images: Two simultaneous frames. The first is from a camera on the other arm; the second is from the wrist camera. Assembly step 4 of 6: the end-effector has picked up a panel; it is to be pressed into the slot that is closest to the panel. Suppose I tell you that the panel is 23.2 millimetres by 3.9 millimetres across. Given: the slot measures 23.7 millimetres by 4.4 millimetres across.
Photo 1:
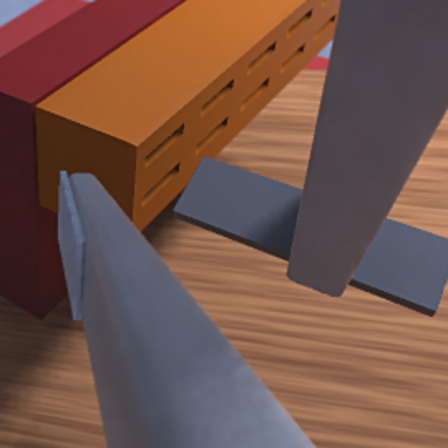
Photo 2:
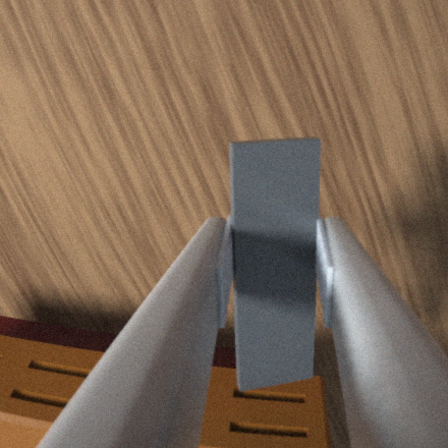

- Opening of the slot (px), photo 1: (161, 183)
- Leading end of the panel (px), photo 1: (188, 185)
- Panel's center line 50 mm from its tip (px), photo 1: (352, 245)
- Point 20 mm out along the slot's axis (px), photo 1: (217, 206)
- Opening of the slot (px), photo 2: (269, 396)
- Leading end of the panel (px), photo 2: (275, 381)
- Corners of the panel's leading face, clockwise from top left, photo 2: (237, 384), (308, 371), (312, 378), (240, 392)
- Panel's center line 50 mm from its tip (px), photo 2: (275, 229)
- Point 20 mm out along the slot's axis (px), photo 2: (276, 347)
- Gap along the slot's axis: 9.8 mm
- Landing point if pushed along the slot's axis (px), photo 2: (271, 404)
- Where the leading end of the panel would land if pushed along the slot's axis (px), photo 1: (161, 175)

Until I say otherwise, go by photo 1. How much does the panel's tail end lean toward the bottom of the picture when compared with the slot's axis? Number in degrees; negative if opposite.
-2

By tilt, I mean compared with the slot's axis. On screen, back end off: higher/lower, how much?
Higher, 2°

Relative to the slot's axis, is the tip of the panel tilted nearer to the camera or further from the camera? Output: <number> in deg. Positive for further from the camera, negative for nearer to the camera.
-6

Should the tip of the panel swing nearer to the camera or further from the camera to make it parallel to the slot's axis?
Further

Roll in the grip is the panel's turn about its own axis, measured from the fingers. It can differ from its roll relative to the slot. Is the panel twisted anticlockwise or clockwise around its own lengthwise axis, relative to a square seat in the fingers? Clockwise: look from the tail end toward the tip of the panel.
Anticlockwise

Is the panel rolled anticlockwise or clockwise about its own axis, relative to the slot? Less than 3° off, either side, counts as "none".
Anticlockwise

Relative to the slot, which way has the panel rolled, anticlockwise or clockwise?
Anticlockwise

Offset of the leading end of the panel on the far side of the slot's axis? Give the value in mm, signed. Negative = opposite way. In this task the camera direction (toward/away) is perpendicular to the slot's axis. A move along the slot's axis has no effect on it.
-3.3
